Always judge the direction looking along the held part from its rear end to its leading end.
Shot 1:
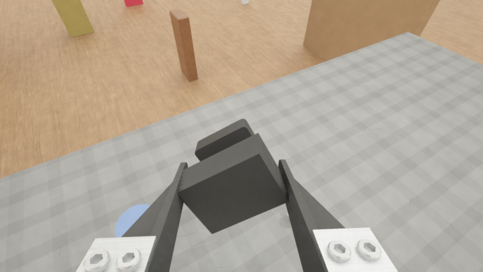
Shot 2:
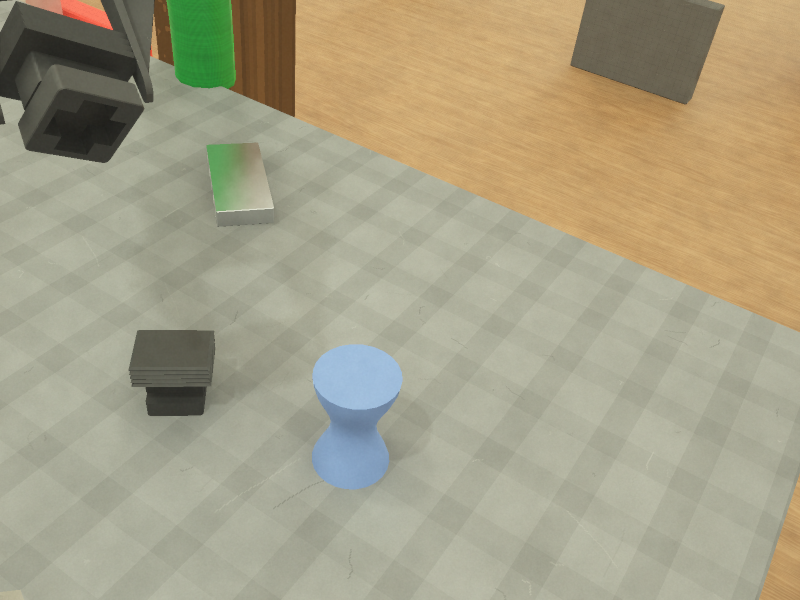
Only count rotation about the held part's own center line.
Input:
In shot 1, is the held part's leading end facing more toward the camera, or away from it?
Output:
Away
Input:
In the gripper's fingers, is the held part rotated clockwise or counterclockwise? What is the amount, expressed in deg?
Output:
28 deg counterclockwise
